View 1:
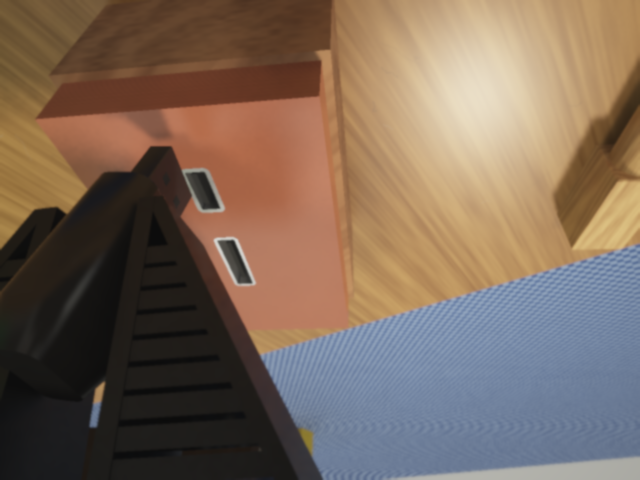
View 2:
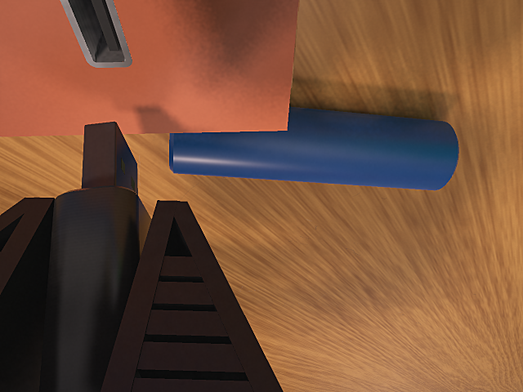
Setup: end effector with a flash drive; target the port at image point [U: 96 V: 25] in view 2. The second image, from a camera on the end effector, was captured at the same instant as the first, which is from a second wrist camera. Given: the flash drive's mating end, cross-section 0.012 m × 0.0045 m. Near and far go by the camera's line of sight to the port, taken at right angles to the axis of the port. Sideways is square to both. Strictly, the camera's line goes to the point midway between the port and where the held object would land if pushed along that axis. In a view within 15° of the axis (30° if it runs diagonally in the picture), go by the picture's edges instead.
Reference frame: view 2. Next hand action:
Tilt the flash drive's tail end 9° left and 2° closer to the camera, pivoting on its tip. Shift the flash drive 6 mm left and 13 mm closer to the camera. Then push it straight in.
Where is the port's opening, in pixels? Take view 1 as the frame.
x=203, y=191
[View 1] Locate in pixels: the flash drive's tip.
x=172, y=171
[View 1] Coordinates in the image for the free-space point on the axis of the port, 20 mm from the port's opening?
x=183, y=261
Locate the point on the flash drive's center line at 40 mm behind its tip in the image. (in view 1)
x=48, y=359
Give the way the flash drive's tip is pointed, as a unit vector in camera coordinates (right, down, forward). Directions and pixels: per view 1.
[0.16, -0.71, 0.69]
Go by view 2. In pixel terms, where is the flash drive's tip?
x=113, y=145
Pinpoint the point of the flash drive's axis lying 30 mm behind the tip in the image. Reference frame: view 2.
x=111, y=349
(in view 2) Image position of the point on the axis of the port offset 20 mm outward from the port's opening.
x=64, y=139
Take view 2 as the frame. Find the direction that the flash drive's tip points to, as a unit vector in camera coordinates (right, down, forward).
[-0.15, -0.89, 0.44]
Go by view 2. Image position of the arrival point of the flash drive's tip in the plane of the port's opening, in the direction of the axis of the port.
x=121, y=102
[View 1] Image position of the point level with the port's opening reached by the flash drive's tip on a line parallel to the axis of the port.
x=183, y=141
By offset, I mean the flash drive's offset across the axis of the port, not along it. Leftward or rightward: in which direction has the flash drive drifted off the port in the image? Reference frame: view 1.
Leftward
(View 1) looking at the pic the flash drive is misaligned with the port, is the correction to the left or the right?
to the right
